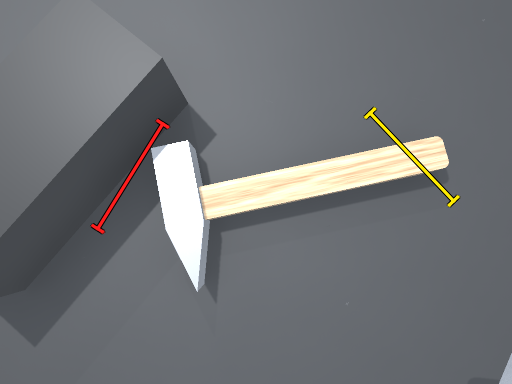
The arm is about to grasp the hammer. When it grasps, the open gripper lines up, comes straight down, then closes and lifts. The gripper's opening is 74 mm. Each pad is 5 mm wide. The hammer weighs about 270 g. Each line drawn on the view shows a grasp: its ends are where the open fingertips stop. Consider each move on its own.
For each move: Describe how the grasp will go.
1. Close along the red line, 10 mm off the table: A finger hits the box on the way in.
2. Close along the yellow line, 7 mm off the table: It swings in the fingers, since they grip too far from its center of mass.
